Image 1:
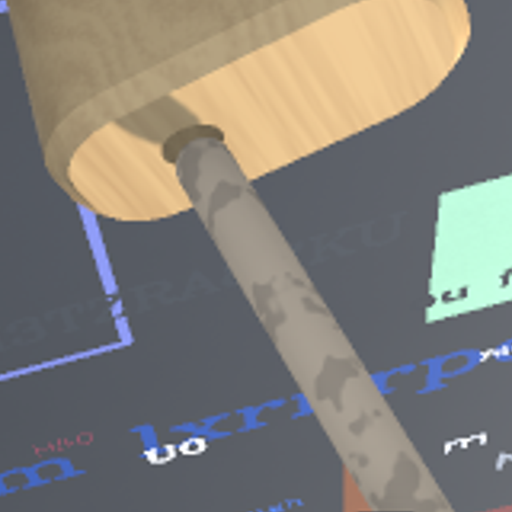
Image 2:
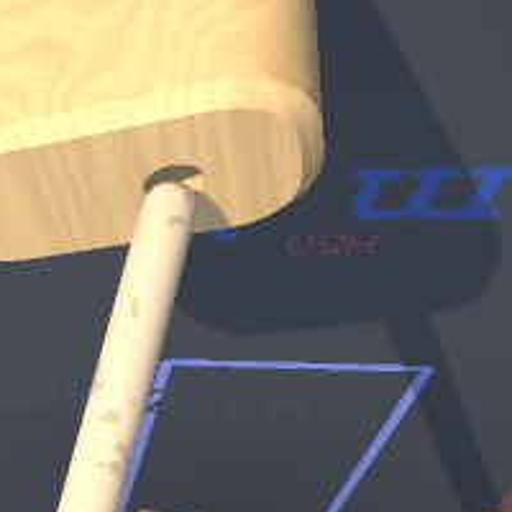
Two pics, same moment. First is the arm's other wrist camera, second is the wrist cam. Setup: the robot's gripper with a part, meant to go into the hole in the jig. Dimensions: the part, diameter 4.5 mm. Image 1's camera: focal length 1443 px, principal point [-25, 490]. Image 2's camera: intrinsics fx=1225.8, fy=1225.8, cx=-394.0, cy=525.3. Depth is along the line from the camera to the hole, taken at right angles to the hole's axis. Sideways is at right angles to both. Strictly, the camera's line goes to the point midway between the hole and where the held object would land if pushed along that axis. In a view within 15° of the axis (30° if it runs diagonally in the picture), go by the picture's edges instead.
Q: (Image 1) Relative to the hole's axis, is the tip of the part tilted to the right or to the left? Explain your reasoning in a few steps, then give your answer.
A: Tip at [193, 147]
30 mm back along its center line: [375, 449]
If it were straight, that would be at [294, 494]
The difference has a component of 89.1 px to the right
At about 14.92 px/mm, that's 89.1 / 14.92 = 6.0 mm
Its rear end leans asin(6.0 / 30) = 12° that way, so its tip points to the left
=> left

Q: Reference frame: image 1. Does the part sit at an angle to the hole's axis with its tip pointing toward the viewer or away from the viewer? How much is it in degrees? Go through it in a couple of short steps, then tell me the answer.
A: If it were straight, the part would be seen about 56° from end-on
It's seen about 52° from end-on
Its rear end leans 56 - 52 = 4° toward the viewer, so its tip points away from the viewer
=> away, 4°

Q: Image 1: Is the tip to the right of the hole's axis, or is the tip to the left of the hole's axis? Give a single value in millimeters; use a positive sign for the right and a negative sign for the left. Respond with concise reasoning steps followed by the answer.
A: Tip at [193, 147], hole at [192, 145]
Gap along the axis ≈ 0.2 mm
Pushed straight in, it lands at [192, 144]
Its miss has a component of 0.0 px to the right
Scale that way ≈ 13.08 px/mm
Offset = 0.0 / 13.08 = 0.0 mm
=> 0.0
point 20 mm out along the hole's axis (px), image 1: [257, 367]
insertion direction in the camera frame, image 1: [-0.18, -0.90, 0.39]
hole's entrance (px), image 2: [175, 183]
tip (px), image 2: [175, 186]
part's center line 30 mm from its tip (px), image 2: [91, 499]
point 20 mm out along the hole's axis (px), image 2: [175, 381]
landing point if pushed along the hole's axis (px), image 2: [175, 184]

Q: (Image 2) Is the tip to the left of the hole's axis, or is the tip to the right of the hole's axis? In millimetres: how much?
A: 0.0 mm

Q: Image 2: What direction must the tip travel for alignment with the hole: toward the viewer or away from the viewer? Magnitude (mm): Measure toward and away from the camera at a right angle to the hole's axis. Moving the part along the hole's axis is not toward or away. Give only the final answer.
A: 0.0 mm

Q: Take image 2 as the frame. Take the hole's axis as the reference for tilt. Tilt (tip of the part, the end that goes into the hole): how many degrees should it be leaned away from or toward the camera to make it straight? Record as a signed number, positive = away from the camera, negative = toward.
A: 4°

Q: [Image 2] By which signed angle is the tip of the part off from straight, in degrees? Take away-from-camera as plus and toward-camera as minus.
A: -4°
